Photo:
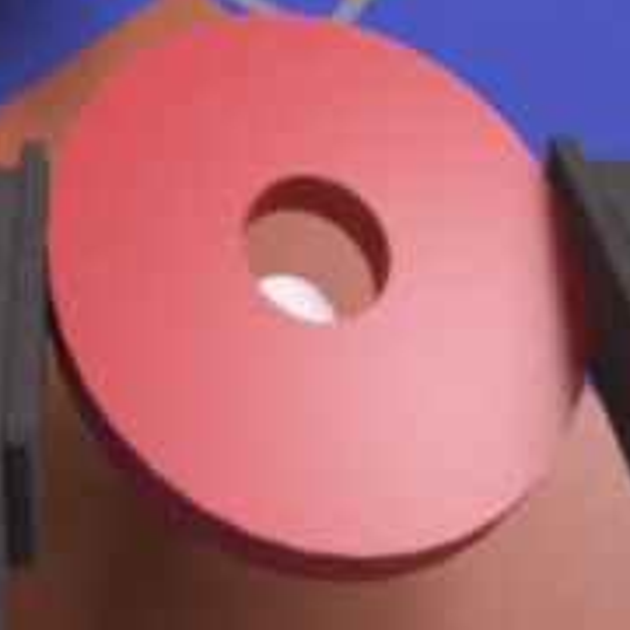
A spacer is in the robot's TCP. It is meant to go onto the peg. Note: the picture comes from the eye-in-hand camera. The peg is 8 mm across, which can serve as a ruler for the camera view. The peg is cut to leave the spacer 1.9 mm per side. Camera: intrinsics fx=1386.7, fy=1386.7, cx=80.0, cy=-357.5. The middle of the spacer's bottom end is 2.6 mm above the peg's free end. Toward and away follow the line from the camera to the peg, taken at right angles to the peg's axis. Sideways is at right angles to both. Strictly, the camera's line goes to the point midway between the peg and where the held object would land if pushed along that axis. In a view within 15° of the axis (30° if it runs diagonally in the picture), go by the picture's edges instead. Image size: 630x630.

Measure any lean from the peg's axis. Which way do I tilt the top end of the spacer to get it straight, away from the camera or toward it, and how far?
Toward the camera, 4.0 degrees
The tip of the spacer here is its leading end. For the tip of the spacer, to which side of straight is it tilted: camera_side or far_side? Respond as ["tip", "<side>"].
["tip", "camera_side"]
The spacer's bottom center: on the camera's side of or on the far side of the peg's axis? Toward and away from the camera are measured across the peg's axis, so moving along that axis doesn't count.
far side
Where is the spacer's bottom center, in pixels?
[301, 281]
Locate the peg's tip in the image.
[287, 326]
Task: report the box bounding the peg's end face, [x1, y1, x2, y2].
[238, 276, 337, 379]
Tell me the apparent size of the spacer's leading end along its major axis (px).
566
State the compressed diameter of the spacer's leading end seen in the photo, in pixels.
479
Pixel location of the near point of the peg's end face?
[274, 375]
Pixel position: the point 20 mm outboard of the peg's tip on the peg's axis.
[318, 215]
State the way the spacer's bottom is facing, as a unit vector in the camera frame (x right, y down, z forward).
[-0.09, 0.76, 0.65]
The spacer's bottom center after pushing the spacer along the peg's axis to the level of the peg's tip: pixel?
[298, 294]
